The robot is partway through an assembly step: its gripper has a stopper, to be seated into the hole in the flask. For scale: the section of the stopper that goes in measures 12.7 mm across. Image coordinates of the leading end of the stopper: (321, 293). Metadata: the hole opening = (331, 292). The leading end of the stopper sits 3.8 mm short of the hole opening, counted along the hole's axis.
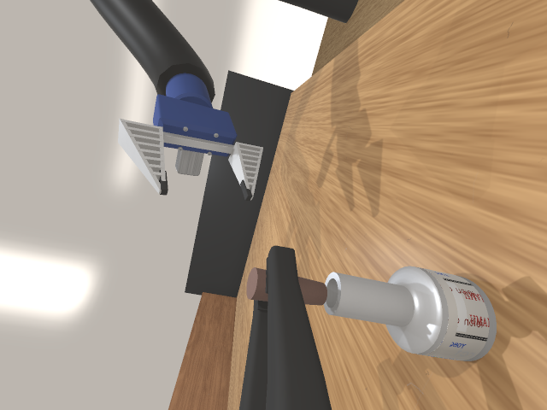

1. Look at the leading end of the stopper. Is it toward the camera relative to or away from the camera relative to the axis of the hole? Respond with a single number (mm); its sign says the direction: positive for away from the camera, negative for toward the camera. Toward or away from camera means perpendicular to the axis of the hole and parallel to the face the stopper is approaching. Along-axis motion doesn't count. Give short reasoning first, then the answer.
Tip at (321, 293), hole at (331, 292)
Gap along the axis ≈ 3.8 mm
Pushed straight in, it lands at (328, 295)
Its miss has a component of 2.9 px away from the camera
Scale that way ≈ 0.9 px/mm
Offset = 2.9 / 0.9 = 3.2 mm
Final answer: 3.2

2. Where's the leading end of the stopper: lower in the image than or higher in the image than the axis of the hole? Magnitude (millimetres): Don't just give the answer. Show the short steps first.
Tip at (321, 293), hole at (331, 292)
Gap along the axis ≈ 3.8 mm
Pushed straight in, it lands at (328, 295)
Its miss has a component of 2.7 px down in the image
Scale that way ≈ 2.19 px/mm
Offset = 2.7 / 2.19 = 1.2 mm
Final answer: lower, 1.2 mm

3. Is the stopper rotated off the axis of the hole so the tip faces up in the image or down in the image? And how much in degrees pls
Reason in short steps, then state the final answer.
Tip at (321, 293)
30 mm back along its center line: (263, 284)
If it were straight, that would be at (260, 282)
The difference has a component of 1.5 px down in the image
At about 2.32 px/mm, that's 1.5 / 2.32 = 0.6 mm
Its rear end leans asin(0.6 / 30) = 1° that way, so its tip points up in the image
Final answer: up, 1°

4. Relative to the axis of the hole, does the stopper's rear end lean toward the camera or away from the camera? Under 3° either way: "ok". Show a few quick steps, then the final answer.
If it were straight, the stopper would be seen about 67° from end-on
It's seen about 56° from end-on
Its rear end leans 67 - 56 = 11° toward the camera, so its tip points away from the camera
Final answer: toward
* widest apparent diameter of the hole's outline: 30 px
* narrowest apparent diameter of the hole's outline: 12 px
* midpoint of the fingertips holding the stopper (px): (273, 268)
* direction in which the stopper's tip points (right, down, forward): [0.91, 0.25, 0.34]
